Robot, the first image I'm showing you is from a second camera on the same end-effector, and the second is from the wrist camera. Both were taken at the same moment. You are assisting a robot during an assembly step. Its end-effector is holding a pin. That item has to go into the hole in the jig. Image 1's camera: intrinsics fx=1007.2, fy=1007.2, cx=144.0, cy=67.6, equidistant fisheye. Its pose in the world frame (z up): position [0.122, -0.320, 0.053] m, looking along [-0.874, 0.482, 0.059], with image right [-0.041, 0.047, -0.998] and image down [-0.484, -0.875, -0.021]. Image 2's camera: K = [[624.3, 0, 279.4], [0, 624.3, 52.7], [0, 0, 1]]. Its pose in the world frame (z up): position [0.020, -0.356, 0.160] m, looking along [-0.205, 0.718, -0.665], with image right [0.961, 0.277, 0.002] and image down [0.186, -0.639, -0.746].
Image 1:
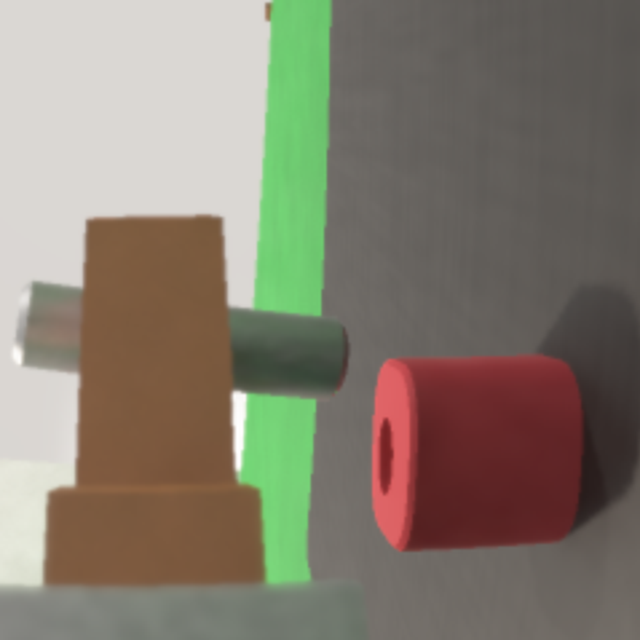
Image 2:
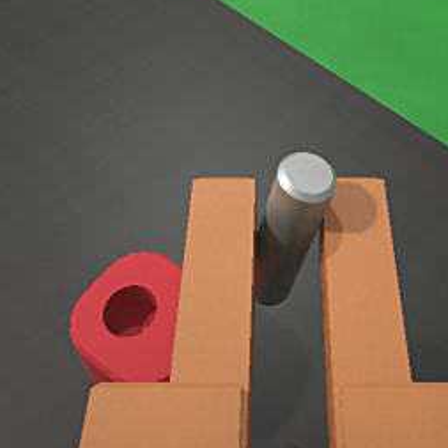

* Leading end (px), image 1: (337, 359)
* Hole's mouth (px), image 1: (385, 456)
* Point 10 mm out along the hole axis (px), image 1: (319, 457)
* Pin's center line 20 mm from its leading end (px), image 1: (179, 343)
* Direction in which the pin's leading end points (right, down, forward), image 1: [0.98, 0.15, 0.09]
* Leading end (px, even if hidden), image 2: (266, 284)
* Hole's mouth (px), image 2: (130, 310)
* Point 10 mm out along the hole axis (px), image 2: (122, 288)
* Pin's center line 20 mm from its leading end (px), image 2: (285, 233)
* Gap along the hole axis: 11.3 mm
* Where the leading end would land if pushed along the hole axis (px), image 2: (266, 309)
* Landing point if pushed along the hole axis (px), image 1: (426, 358)
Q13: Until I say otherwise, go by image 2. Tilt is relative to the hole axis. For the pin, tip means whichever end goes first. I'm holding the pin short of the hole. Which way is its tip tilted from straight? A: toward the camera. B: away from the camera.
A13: B
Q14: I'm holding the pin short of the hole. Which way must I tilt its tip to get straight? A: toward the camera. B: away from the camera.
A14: A
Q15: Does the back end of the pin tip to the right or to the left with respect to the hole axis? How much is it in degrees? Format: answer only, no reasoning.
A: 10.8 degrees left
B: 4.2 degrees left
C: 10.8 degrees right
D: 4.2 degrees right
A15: C
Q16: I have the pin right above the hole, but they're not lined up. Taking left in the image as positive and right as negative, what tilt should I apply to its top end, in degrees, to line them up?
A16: 10.8°
